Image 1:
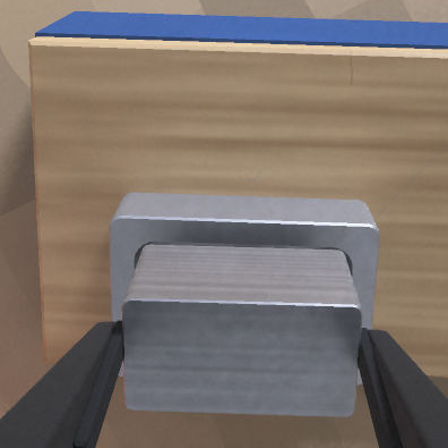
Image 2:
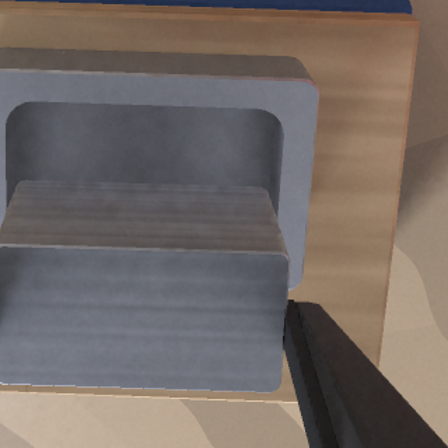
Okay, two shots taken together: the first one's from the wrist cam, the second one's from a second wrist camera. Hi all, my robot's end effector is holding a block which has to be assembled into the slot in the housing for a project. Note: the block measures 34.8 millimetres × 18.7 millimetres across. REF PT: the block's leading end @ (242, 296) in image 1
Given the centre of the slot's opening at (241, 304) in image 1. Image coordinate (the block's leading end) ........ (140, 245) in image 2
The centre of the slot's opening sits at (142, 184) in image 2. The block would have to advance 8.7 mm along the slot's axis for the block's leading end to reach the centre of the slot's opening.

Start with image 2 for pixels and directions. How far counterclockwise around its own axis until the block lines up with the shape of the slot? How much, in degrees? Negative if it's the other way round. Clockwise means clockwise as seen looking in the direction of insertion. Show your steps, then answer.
Across its leading end, its midline runs from (16, 241) to (265, 248)
Matched to the slot, that would run from (16, 240) to (265, 249)
So it's rolled about 0°
Final answer: 0
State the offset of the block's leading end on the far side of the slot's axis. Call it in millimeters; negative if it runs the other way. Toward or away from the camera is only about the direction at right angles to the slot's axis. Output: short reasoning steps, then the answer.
Image 2: leading end at (140, 245), slot at (142, 184)
Image 1: leading end at (242, 296), slot at (241, 304)
Let g be the gap along the axis, d the offset away from image 2's camera, and s the offset to the right in image 2
s ≈ -0.1 mm
In image 2 it looks 8.5 mm out along the axis: 0.36 g + 0.93 d = 8.5
In image 1 it looks -1.3 mm out along the axis: 0.44 g - 0.9 d = -1.3
Solving: g = 8.8 mm, d = 5.7 mm
Final answer: 5.7
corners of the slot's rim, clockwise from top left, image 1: (133, 240), (354, 248), (344, 365), (135, 358)
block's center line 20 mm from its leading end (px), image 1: (240, 356)
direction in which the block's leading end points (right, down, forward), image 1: [0.02, -0.29, 0.96]
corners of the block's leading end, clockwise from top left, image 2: (15, 179), (269, 186), (261, 308), (17, 301)
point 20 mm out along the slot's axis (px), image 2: (141, 240)
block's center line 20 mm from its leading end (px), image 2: (138, 316)
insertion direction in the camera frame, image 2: [0.02, -0.29, 0.96]
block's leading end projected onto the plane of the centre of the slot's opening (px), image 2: (141, 220)
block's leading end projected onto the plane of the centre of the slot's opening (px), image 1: (242, 275)
